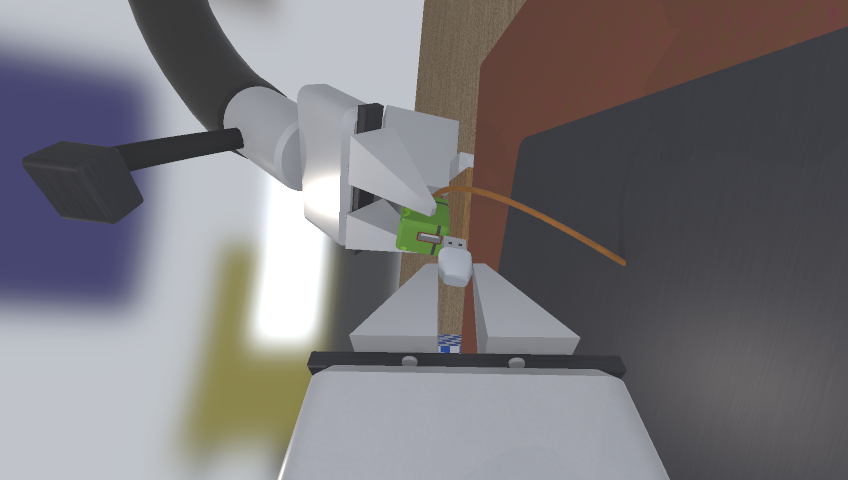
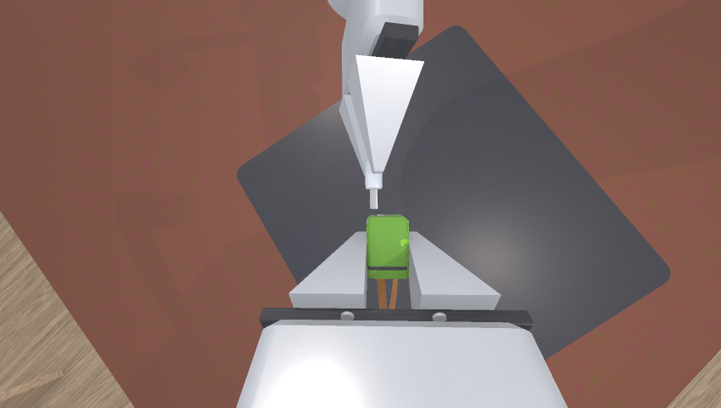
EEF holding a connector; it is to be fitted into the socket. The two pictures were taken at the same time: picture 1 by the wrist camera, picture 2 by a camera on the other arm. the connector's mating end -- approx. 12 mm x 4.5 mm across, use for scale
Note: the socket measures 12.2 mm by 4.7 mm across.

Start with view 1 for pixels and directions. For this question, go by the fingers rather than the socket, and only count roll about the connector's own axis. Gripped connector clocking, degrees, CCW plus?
-14°
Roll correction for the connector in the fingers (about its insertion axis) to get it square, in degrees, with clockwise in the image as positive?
-14°
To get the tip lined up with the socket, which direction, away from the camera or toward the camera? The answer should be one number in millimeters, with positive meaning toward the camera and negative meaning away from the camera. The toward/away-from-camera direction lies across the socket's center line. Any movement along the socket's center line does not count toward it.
-0.8
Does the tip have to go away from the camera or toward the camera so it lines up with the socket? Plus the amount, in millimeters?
Away, 0.8 mm
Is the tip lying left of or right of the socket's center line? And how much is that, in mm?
Right, 13.1 mm
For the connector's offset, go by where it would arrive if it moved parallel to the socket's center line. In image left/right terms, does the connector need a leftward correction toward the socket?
Yes
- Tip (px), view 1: (453, 240)
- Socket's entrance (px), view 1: (429, 238)
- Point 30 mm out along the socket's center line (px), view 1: (427, 277)
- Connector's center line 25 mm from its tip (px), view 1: (455, 273)
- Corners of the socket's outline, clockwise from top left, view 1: (419, 232), (441, 236), (439, 243), (417, 239)
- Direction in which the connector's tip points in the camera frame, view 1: [0.04, -0.64, 0.77]
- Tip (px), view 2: (373, 208)
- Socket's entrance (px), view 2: (380, 215)
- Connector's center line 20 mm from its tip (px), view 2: (373, 175)
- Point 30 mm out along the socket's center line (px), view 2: (380, 161)
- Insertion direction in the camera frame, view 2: [0.01, 1.00, 0.04]
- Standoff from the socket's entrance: 3.2 mm
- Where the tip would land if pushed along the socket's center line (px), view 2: (373, 214)
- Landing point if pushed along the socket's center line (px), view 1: (453, 236)
